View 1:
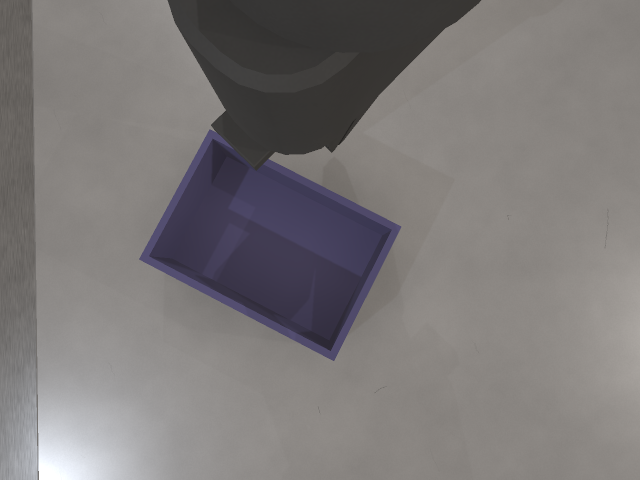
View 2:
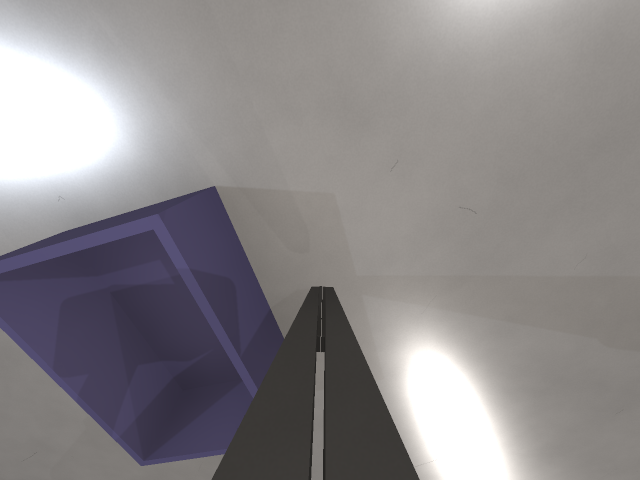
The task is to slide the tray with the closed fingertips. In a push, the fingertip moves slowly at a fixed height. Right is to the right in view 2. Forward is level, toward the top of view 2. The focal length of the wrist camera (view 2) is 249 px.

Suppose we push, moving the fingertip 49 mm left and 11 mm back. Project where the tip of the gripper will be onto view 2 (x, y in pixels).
(223, 310)

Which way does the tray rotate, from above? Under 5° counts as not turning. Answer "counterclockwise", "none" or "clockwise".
none

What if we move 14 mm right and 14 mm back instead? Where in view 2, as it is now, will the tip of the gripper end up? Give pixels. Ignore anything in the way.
(350, 316)

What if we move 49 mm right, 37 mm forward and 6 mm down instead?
(435, 217)

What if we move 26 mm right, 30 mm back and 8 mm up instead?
(374, 353)

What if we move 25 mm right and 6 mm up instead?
(377, 302)
